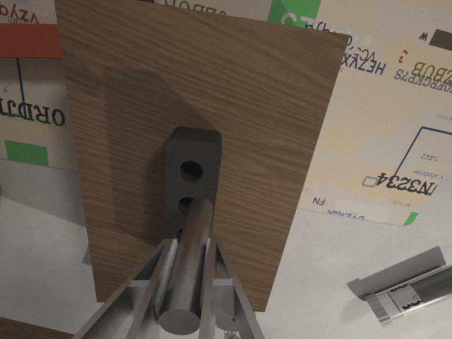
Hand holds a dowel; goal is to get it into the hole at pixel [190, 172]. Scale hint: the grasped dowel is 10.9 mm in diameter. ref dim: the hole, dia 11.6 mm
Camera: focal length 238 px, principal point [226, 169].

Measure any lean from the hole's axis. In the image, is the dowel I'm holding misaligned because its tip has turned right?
Yes
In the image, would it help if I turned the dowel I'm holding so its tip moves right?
No
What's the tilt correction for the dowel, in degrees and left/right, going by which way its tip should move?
2.2° left
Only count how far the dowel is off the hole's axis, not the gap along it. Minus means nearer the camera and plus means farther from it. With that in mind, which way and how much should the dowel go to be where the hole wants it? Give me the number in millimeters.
-9.6 mm
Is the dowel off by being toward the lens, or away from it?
Away from the lens, 9.6 mm.
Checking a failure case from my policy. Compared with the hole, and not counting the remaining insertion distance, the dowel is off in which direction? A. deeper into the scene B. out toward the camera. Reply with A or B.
A
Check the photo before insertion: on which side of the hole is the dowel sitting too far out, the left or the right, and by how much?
The right, 7.8 mm
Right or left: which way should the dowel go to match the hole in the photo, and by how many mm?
Left, 7.8 mm
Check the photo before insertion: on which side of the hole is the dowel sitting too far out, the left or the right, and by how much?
The right, 7.8 mm
